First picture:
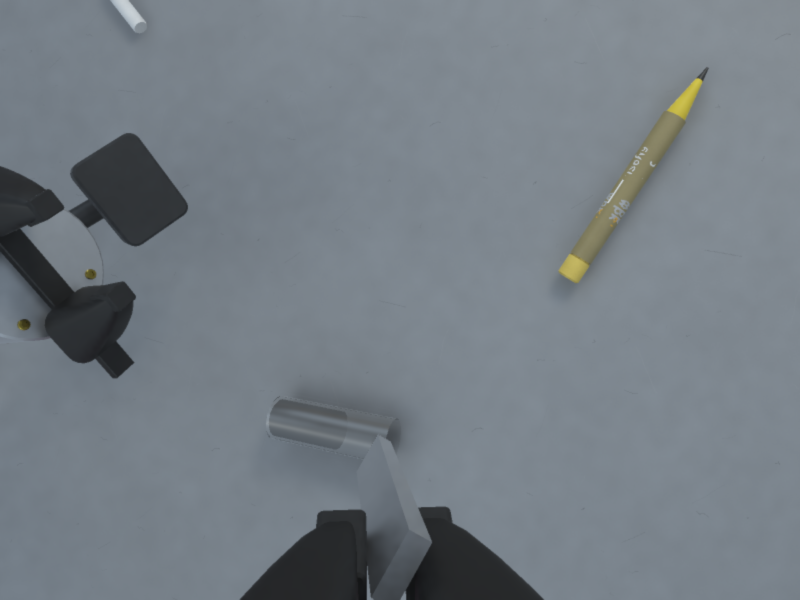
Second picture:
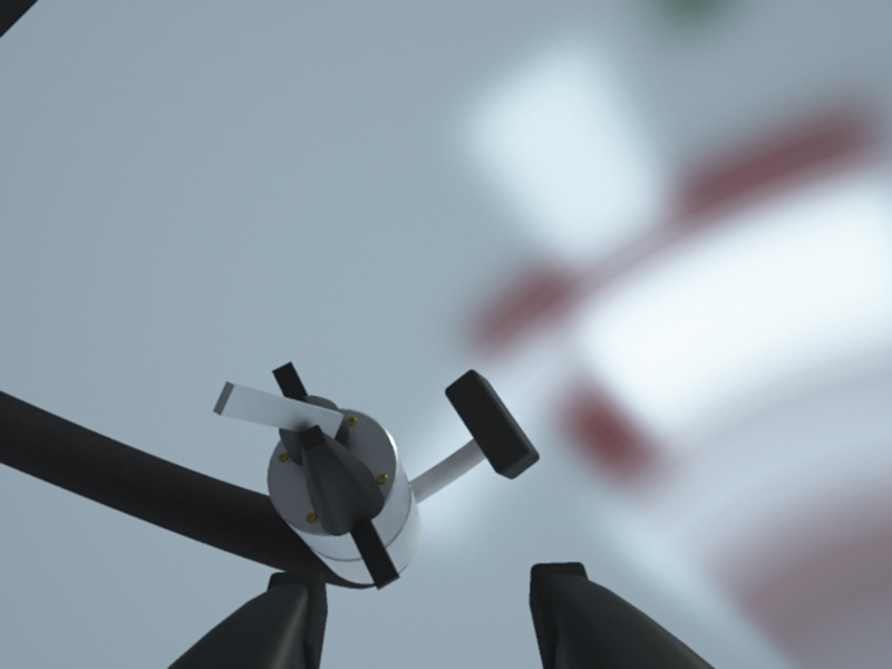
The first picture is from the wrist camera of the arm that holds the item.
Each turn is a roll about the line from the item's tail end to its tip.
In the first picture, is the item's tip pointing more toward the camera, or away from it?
Away
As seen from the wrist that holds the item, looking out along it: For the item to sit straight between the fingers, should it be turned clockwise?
No
